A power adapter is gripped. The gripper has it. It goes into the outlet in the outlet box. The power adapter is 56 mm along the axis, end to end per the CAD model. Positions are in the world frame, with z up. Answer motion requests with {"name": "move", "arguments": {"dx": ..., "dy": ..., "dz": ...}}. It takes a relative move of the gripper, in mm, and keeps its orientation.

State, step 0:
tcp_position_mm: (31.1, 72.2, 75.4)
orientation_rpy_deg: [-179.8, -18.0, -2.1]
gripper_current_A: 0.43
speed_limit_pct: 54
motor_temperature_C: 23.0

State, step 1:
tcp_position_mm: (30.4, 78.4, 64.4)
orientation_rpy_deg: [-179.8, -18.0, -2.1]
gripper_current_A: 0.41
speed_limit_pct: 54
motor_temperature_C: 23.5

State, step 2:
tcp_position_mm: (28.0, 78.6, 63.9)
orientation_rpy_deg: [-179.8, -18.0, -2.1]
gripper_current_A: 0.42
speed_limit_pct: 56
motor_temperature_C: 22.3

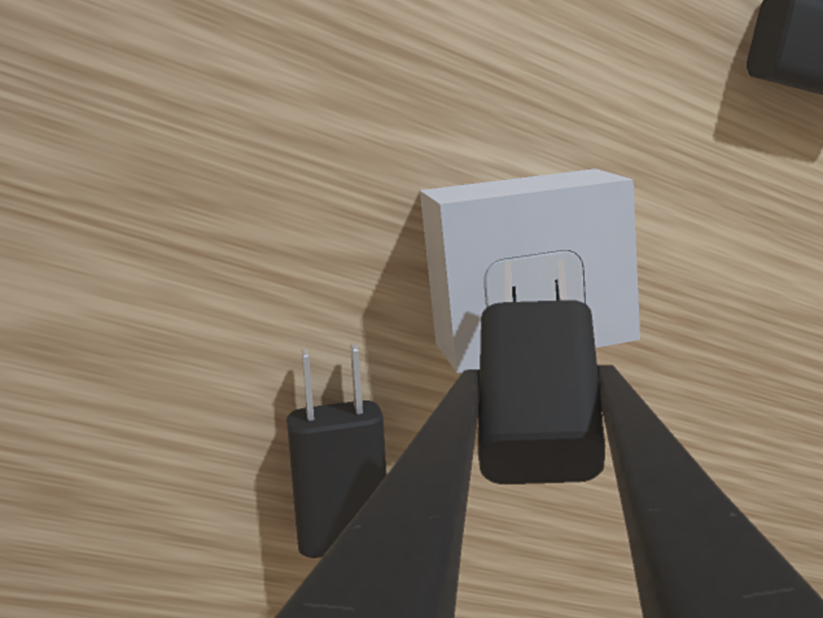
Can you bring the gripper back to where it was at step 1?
{"name": "move", "arguments": {"dx": 2.4, "dy": -0.2, "dz": 0.5}}
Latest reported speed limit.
56%
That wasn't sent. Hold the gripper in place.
{"name": "move", "arguments": {"dx": 0.0, "dy": 0.0, "dz": 0.0}}
